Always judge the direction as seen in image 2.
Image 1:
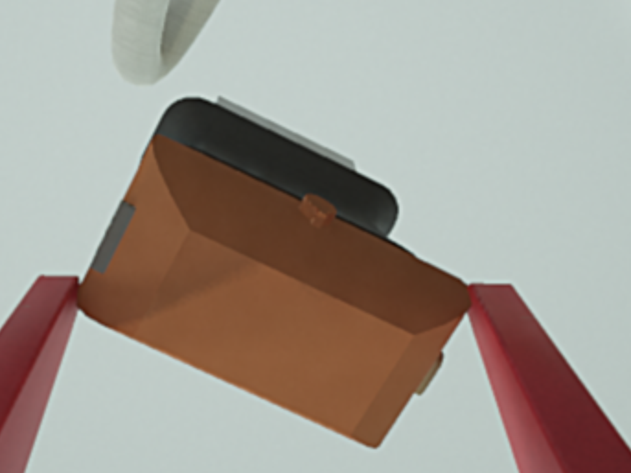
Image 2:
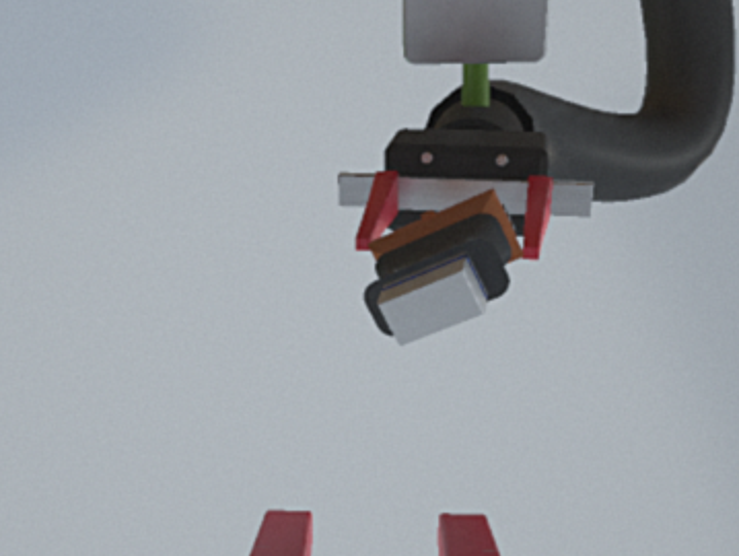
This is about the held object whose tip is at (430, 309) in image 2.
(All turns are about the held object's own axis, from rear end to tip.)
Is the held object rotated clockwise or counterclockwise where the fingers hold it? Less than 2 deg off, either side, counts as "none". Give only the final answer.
counterclockwise
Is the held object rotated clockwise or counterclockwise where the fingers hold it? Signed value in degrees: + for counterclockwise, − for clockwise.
27
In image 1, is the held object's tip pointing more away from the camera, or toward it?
away
